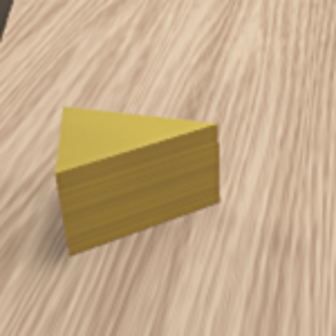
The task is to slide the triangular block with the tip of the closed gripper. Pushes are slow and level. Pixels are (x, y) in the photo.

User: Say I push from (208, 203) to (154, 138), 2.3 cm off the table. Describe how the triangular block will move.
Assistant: It slides, and turns counterclockwise by about 60° (seen from above).
